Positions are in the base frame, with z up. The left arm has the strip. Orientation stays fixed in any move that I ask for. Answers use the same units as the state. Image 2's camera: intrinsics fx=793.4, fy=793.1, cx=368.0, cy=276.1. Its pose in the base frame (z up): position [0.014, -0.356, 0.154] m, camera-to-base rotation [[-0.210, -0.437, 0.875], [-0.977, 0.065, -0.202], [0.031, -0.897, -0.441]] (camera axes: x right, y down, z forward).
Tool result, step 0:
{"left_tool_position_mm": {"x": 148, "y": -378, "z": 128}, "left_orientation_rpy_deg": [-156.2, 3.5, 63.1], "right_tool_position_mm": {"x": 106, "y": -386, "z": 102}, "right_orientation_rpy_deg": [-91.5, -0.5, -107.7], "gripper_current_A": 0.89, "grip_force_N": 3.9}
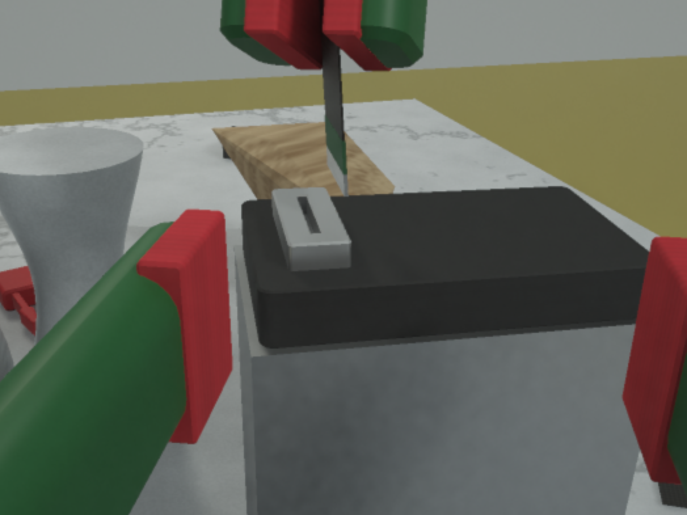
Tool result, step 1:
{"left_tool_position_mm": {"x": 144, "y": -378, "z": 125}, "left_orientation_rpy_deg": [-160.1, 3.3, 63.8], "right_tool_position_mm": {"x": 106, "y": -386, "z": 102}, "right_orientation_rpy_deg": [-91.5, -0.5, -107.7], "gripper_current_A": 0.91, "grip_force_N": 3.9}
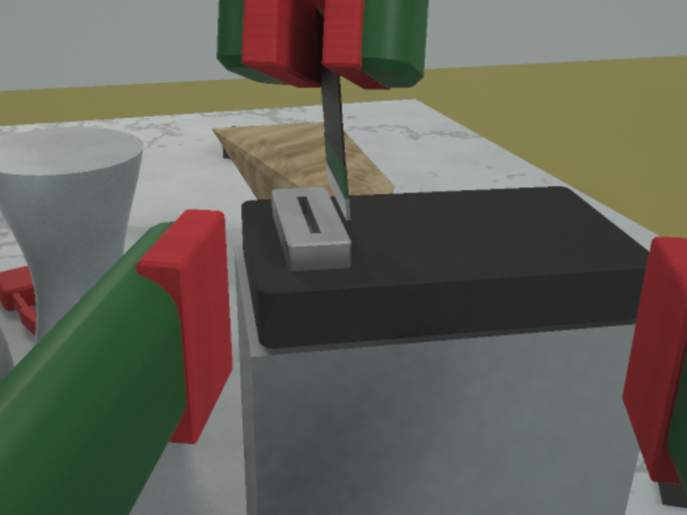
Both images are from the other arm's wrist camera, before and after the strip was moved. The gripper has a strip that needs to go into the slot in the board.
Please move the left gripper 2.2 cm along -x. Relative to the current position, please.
{"x": -22, "y": 0, "z": 0}

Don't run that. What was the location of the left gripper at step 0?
{"x": 148, "y": -378, "z": 128}

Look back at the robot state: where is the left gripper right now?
{"x": 144, "y": -378, "z": 125}
